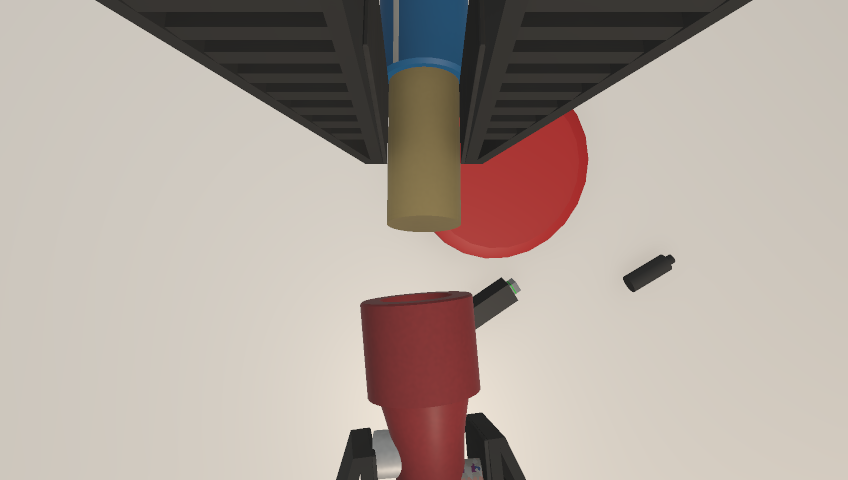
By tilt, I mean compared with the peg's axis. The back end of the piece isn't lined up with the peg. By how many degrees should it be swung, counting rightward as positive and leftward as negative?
-5°

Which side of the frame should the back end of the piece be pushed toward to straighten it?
Left

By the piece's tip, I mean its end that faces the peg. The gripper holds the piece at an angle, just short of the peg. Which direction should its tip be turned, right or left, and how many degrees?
Right, 5 degrees

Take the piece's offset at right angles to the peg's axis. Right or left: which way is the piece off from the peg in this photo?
It's off to the left.

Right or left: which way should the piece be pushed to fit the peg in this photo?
It should be pushed to the right.

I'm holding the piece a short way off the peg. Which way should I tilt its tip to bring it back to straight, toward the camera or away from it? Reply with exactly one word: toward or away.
away

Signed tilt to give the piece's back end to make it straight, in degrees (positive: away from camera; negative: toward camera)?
-10°

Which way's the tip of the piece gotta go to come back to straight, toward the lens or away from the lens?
Away

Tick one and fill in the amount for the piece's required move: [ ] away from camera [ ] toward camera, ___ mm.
Toward camera, 6.5 mm

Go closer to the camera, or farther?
Closer.
